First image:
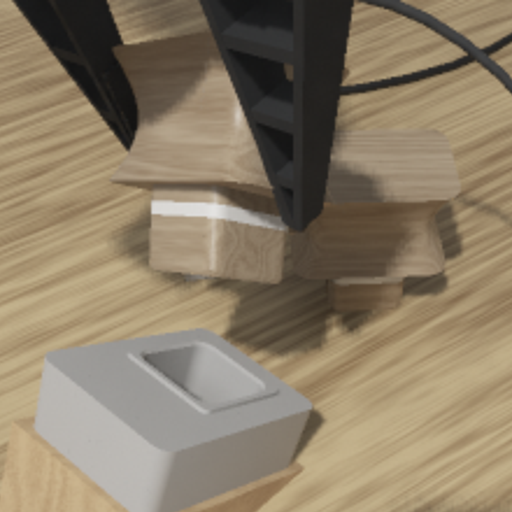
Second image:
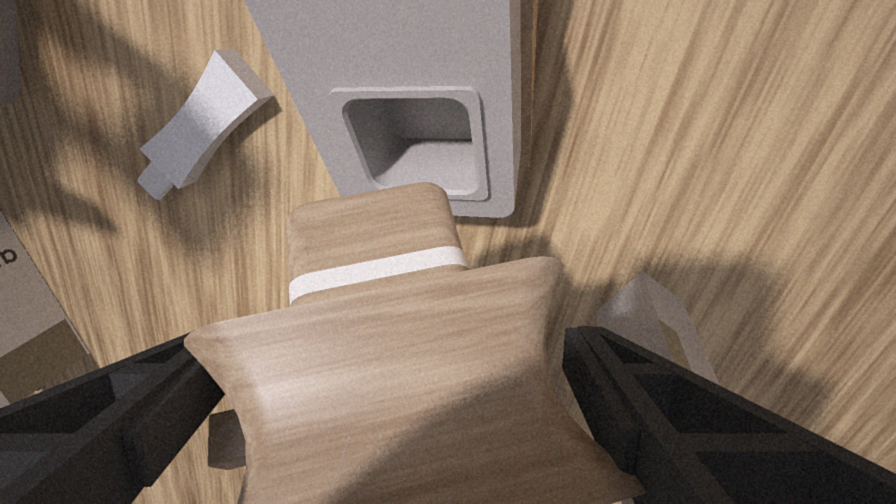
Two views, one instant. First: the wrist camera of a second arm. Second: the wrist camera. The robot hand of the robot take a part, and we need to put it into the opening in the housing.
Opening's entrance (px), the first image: [205, 370]
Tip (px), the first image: [216, 277]
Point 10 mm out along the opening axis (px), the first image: [213, 342]
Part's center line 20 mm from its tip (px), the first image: [221, 200]
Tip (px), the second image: [374, 234]
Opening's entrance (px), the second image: [414, 151]
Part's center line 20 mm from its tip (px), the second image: [391, 325]
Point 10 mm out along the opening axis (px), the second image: [405, 180]
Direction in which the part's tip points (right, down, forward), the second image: [-0.23, -0.85, 0.48]
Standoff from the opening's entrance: 31.7 mm
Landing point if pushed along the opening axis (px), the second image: [409, 129]
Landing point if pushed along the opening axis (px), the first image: [188, 374]
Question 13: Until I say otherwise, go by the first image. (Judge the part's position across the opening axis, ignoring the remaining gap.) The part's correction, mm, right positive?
4.5 mm
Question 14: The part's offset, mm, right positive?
-4.5 mm
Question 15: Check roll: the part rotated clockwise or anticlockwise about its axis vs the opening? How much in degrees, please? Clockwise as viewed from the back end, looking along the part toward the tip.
Clockwise, 8 degrees
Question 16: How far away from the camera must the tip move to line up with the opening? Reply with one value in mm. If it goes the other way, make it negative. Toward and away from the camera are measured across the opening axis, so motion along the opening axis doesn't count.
5.6
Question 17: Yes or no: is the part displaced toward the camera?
Yes
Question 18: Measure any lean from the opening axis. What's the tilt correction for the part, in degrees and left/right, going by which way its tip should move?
13° left
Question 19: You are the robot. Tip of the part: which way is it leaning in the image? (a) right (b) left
a
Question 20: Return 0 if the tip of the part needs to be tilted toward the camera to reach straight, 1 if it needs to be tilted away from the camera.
1
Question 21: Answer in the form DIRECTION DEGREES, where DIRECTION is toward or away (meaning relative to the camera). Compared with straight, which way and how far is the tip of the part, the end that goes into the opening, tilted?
toward 20
